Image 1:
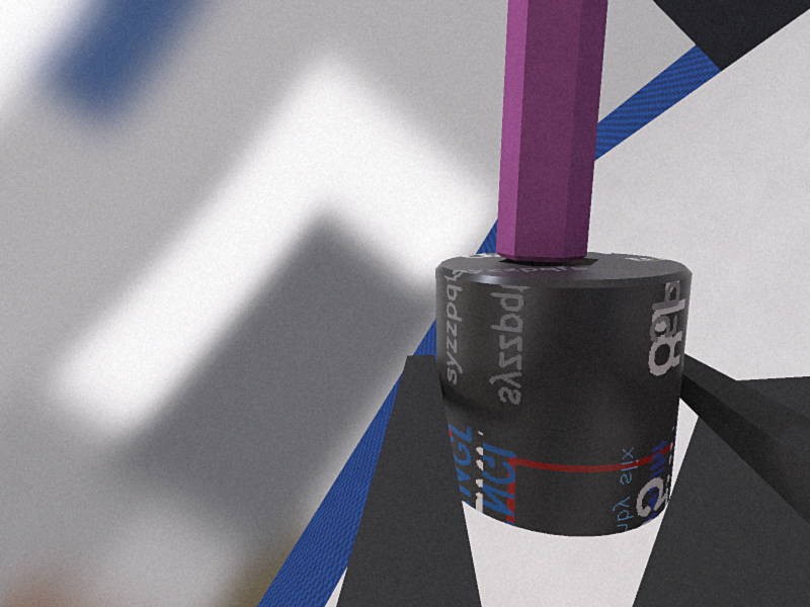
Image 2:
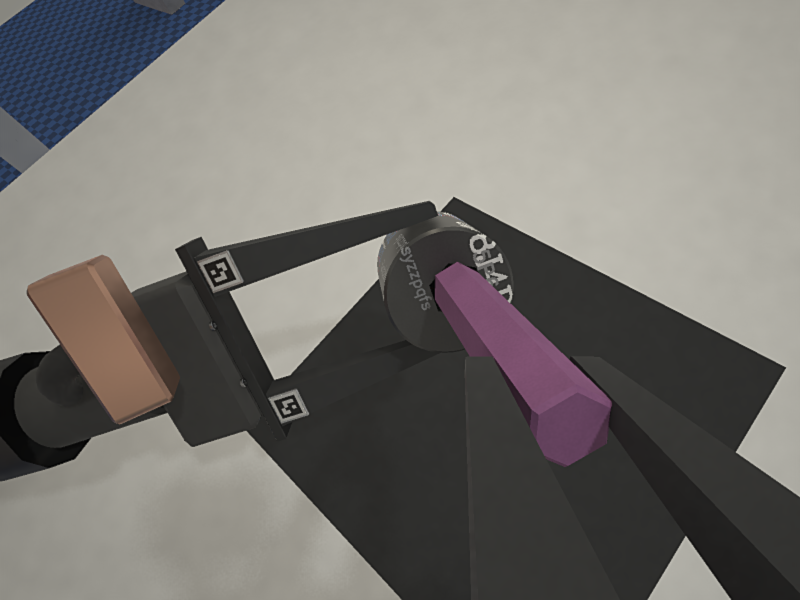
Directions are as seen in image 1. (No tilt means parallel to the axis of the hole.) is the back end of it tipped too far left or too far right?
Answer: right
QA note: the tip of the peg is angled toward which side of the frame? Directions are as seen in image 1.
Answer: Left
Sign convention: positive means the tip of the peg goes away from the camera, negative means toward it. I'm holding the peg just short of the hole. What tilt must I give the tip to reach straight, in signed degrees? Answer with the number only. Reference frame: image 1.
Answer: 2
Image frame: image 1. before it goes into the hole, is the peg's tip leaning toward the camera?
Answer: yes
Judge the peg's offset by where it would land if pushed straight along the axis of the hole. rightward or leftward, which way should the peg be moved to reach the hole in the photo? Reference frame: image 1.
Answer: rightward
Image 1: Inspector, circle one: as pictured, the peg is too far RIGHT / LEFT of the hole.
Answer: Left
